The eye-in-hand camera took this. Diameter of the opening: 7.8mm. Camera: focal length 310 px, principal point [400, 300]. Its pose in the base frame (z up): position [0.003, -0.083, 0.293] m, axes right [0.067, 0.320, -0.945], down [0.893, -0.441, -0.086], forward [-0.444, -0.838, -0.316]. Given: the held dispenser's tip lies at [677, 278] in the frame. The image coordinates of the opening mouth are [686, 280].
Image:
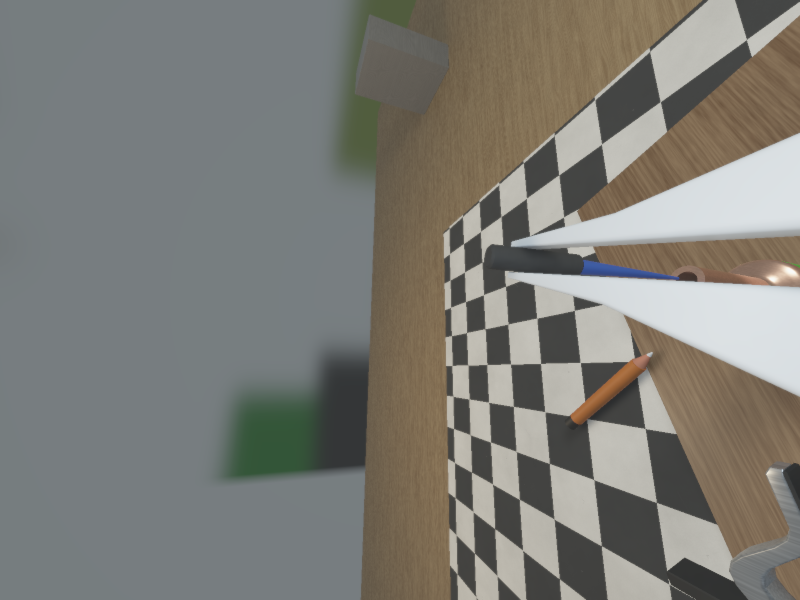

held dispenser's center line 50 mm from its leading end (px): [568, 265]
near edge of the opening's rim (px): [697, 282]
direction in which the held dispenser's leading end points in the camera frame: [0.99, 0.10, 0.09]
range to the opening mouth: 18.1 cm
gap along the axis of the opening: 3.1 mm
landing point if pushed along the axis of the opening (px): [682, 279]
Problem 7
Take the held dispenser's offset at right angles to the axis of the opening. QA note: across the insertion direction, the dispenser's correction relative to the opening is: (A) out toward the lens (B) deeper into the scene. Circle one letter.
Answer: A
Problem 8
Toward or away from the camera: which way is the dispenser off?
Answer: Away from the camera
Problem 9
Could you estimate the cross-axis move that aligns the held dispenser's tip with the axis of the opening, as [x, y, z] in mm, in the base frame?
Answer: [1.2, 1.0, 0.0]
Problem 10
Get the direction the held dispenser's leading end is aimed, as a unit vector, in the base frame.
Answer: [0.12, 0.20, -0.97]
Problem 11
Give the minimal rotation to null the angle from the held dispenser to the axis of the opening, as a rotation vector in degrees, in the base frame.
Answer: [-11, 7, 0]
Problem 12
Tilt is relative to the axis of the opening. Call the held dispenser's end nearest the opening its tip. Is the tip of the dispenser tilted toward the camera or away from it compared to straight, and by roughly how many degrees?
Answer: Toward the camera, 13°
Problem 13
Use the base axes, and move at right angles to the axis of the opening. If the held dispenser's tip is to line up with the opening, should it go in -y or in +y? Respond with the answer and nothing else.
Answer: +y
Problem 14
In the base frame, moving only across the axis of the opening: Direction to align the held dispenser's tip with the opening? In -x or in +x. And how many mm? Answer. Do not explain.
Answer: +x, 1.2 mm
